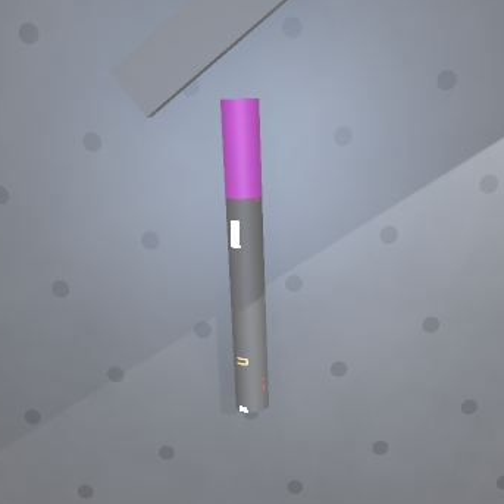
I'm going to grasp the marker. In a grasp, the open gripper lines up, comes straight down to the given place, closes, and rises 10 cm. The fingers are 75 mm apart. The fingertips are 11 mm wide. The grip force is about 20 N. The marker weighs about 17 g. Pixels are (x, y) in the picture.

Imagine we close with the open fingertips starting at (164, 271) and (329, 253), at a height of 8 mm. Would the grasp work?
Yes.
